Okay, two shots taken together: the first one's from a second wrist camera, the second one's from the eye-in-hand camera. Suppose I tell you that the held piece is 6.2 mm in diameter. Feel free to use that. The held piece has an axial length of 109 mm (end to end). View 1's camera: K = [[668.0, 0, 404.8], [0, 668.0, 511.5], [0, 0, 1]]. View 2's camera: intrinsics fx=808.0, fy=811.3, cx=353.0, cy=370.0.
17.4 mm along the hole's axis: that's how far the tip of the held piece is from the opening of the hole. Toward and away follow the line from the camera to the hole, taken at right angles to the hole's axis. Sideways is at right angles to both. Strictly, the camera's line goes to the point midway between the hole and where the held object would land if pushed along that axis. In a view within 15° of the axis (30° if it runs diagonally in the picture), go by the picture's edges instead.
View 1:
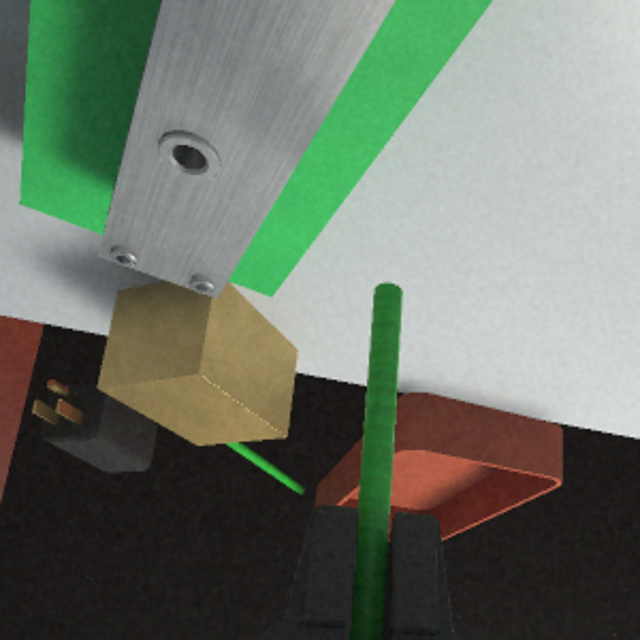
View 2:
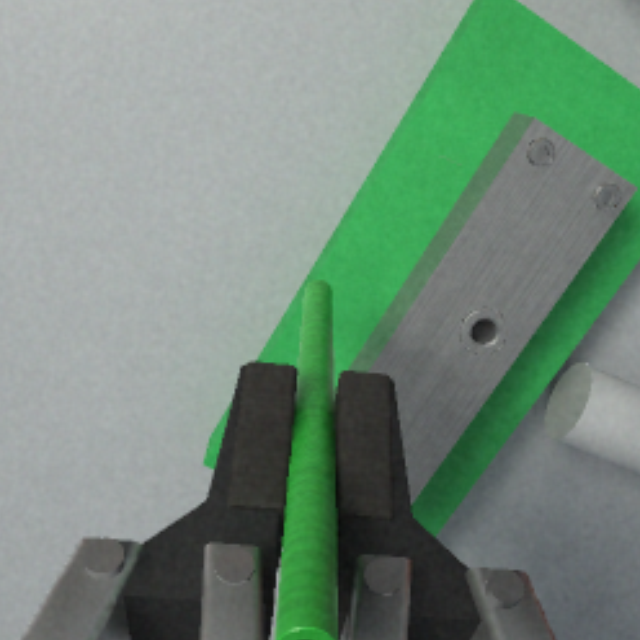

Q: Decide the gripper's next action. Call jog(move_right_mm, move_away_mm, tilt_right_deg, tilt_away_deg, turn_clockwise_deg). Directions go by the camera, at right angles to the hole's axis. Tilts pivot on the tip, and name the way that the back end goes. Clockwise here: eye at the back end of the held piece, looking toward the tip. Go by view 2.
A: jog(32.9, 29.1, 2, -2, 0)

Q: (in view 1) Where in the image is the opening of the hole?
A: [188, 160]

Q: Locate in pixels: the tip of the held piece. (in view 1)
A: [388, 292]

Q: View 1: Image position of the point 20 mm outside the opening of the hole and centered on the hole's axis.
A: [172, 244]

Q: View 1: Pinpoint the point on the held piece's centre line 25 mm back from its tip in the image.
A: [381, 396]

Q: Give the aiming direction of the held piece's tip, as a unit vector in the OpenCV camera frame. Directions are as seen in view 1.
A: [0.05, -0.95, 0.31]

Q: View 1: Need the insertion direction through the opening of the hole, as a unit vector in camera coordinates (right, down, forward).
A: [0.07, -0.96, 0.27]

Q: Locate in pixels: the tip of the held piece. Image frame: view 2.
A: [318, 293]

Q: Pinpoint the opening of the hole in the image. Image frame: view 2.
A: [484, 332]

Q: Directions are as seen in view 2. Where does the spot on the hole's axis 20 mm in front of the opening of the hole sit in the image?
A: [502, 360]

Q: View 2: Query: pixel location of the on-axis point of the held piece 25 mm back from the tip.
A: [316, 334]

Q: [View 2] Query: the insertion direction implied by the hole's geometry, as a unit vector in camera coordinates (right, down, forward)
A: [-0.05, -0.36, 0.93]

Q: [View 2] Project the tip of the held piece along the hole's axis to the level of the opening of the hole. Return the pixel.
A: [317, 273]

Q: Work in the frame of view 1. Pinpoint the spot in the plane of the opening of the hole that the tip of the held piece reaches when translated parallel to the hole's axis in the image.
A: [394, 223]

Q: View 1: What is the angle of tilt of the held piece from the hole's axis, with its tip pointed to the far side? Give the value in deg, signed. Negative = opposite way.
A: 3

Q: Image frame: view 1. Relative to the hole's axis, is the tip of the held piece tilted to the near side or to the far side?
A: far side
